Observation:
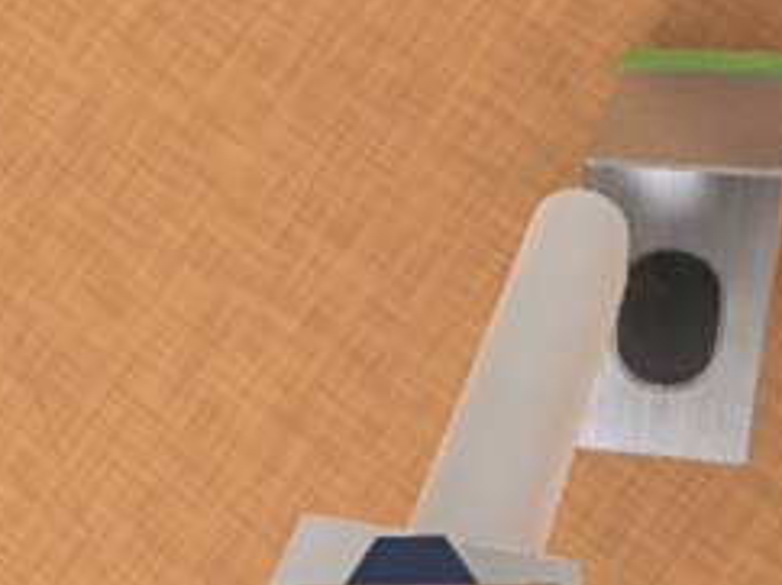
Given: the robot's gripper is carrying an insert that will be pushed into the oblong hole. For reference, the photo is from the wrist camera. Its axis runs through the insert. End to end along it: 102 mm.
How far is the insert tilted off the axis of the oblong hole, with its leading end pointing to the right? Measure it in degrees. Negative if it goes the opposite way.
1.2
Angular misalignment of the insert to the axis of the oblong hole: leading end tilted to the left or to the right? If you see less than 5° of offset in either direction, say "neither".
neither
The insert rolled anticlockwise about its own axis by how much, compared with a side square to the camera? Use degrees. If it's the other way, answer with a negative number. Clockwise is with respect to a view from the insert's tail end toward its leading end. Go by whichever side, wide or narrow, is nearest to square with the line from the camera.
15.6
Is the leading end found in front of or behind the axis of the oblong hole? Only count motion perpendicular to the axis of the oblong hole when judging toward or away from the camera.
in front
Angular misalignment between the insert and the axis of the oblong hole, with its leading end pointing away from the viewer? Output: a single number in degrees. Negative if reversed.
-16.9
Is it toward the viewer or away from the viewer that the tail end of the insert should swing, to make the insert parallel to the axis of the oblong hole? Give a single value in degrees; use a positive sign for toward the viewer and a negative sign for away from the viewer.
16.9
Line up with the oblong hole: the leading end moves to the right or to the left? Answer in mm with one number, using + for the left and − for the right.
-15.8
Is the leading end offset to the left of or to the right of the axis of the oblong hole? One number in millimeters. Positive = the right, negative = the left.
-15.8
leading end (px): (580, 250)
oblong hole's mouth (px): (667, 321)
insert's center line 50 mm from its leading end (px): (496, 488)
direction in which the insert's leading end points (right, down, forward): [0.29, -0.70, 0.65]
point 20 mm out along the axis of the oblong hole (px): (657, 376)
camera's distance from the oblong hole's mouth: 21.1 cm
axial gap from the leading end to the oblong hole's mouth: 8.9 mm
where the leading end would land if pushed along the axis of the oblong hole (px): (587, 230)
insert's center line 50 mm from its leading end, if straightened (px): (524, 398)
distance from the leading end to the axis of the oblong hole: 19.7 mm
